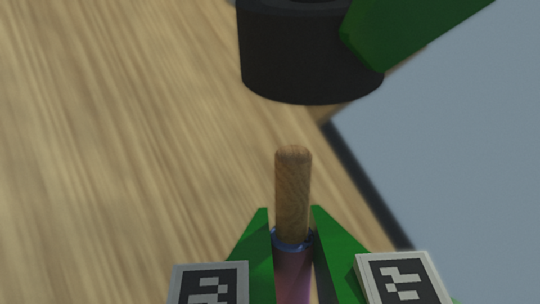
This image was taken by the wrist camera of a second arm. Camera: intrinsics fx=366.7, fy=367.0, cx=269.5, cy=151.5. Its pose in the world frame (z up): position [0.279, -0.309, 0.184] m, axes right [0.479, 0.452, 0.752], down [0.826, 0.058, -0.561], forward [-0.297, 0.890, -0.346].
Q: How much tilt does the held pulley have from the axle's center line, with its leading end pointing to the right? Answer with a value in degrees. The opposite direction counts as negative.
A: 1
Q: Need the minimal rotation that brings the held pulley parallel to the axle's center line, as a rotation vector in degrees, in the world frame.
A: [-2, 0, -2]
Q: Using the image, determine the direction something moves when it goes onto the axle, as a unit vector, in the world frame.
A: [0.56, 0.51, -0.65]
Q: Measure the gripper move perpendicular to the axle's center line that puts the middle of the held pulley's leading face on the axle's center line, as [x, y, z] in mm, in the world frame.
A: [-2.4, -0.7, -2.6]
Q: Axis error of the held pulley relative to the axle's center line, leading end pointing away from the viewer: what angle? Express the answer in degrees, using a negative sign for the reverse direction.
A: 2
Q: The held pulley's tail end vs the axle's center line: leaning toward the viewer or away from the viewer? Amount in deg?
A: toward, 2°
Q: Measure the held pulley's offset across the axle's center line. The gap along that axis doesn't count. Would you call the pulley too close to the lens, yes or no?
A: Yes
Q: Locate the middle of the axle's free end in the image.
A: [293, 152]
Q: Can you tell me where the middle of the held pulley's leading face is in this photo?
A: [311, 76]
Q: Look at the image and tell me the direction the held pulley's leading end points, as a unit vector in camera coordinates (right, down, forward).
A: [0.04, 0.84, 0.55]
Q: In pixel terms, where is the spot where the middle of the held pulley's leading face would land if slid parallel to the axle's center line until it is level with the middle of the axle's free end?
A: [307, 154]
